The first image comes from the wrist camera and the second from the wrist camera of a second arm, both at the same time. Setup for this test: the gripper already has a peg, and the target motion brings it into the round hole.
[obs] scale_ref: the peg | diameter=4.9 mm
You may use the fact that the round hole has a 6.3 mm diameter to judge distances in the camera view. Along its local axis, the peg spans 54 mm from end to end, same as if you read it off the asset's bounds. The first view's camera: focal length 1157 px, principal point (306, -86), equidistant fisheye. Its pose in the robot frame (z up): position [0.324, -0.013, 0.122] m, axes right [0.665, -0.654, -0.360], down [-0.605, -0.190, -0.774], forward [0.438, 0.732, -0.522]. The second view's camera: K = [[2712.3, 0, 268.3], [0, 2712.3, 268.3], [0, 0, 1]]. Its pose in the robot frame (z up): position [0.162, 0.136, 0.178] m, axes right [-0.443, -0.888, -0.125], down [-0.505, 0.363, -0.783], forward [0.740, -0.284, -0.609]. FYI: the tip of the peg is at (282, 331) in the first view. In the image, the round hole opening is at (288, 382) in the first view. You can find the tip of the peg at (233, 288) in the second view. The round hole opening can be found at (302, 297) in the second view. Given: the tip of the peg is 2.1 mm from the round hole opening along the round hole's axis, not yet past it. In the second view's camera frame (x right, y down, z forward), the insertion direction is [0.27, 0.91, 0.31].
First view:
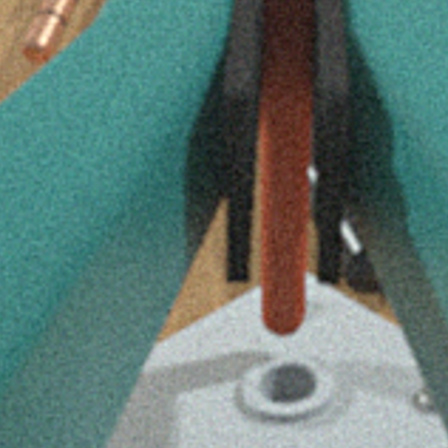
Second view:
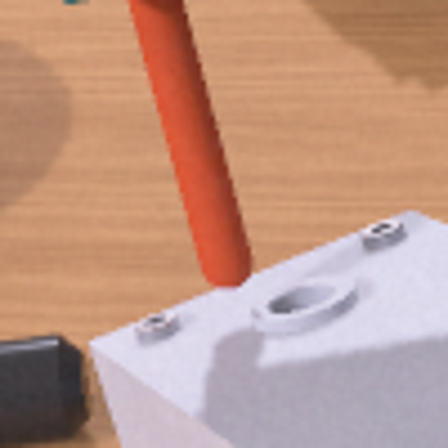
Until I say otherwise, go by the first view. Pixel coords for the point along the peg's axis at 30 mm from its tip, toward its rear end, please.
(286, 89)
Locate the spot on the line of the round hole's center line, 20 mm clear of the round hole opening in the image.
(265, 231)
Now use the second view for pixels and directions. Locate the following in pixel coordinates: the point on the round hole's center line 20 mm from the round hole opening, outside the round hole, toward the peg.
(241, 94)
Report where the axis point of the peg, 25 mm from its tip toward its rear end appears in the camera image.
(162, 25)
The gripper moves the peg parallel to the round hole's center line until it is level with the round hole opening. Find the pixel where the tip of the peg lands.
(239, 309)
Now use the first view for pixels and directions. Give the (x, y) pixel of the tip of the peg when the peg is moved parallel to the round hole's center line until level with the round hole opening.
(284, 345)
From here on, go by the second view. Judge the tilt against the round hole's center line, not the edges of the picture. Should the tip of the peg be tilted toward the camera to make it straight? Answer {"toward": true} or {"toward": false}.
{"toward": false}
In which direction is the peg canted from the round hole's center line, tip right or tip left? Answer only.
left
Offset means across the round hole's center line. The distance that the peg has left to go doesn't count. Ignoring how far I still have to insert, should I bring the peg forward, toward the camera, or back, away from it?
I should bring it forward.
